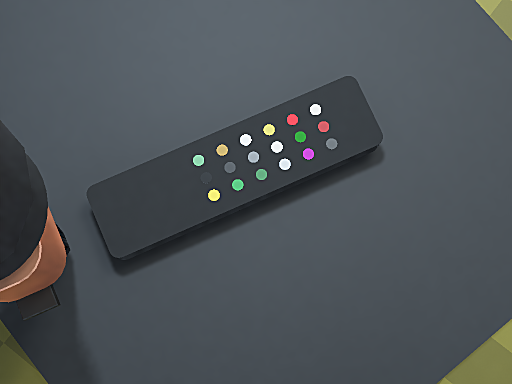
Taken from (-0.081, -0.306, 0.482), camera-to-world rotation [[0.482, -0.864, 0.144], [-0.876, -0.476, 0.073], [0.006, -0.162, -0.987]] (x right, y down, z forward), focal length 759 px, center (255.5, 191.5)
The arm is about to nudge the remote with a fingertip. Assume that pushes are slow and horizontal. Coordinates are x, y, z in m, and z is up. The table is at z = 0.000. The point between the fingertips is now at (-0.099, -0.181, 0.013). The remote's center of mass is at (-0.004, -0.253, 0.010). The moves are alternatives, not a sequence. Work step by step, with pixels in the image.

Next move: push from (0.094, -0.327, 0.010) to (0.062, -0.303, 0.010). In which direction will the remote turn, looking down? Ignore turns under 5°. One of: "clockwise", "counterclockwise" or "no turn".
Center of mass: (236, 167)
Path: (411, 90) to (354, 115)
Looking along the push, its line passes 0.001 m right of the center of mass.
That leaves almost no lever to turn it.
Answer: no turn

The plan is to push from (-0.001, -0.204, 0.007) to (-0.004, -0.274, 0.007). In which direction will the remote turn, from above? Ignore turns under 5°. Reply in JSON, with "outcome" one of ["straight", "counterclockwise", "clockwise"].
Center of mass: (236, 167)
Path: (171, 128) to (266, 183)
Looking along the push, its line passes 0.001 m left of the center of mass.
That leaves almost no lever to turn it.
Answer: {"outcome": "straight"}
